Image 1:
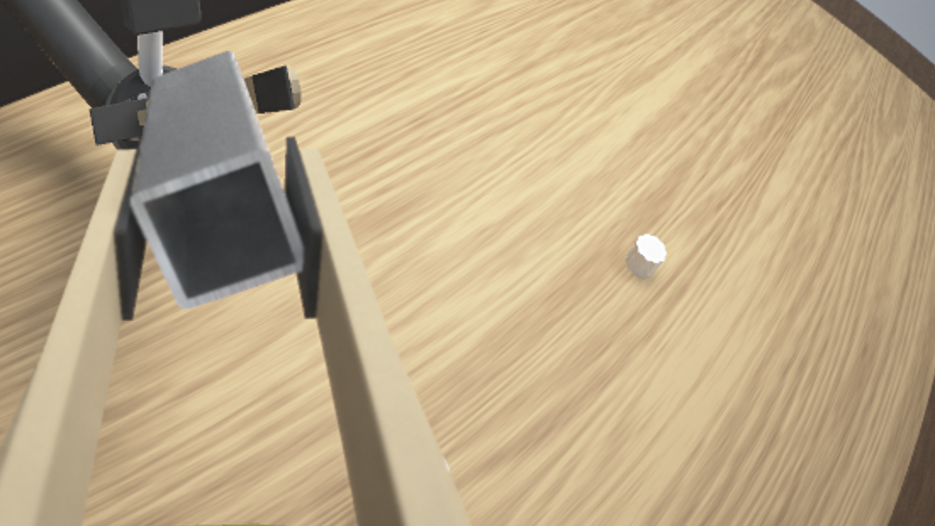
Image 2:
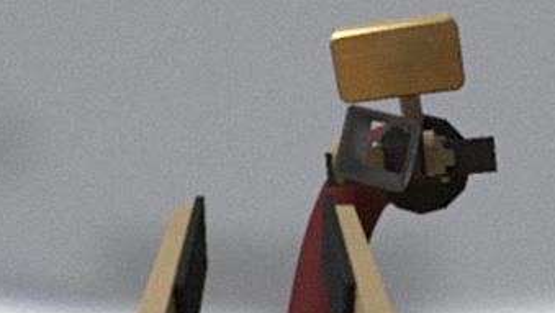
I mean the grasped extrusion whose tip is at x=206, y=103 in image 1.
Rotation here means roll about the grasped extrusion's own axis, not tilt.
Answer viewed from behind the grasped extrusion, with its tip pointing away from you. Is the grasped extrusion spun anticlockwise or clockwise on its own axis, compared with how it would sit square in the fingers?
Anticlockwise

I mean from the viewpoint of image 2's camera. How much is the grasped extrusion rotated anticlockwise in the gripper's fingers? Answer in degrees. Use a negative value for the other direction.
-20
